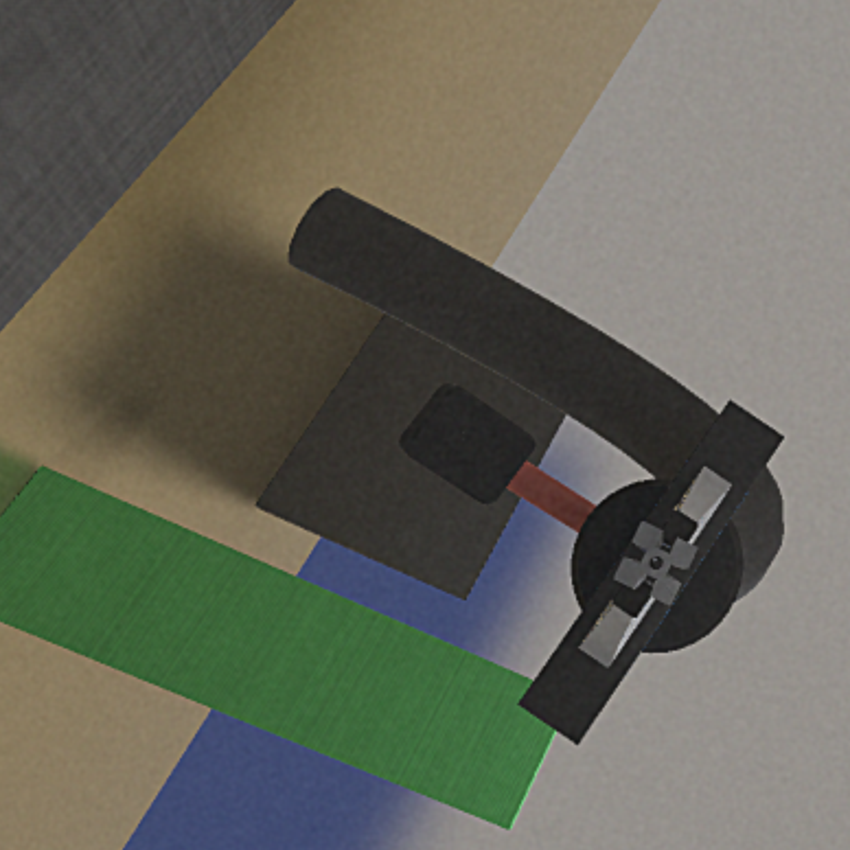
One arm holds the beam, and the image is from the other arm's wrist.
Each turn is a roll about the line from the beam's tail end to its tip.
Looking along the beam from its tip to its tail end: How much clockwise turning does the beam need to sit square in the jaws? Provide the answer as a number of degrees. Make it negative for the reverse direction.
8.7
